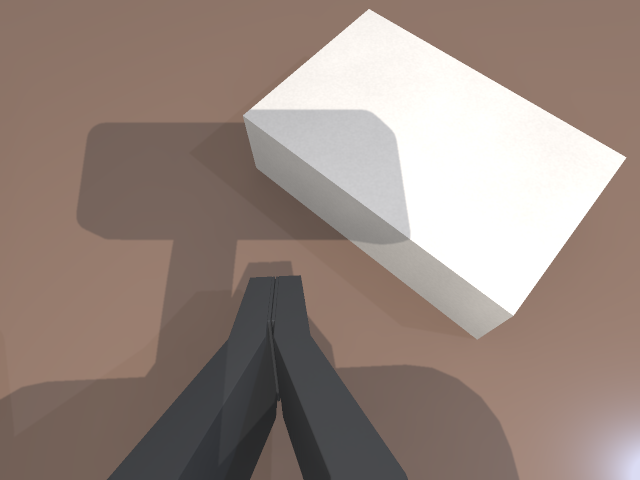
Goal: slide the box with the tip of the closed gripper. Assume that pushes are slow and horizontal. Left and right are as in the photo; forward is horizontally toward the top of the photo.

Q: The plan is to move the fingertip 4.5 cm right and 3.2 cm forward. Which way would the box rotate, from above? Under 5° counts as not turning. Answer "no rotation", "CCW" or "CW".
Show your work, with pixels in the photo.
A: The push goes from (279, 316) to (449, 200).
In the photo, it goes mostly right.
The center of mass is at (419, 163).
The push's line passes below the center of mass.
Pushing right, below the center of mass, turns it counterclockwise.
Answer: CCW
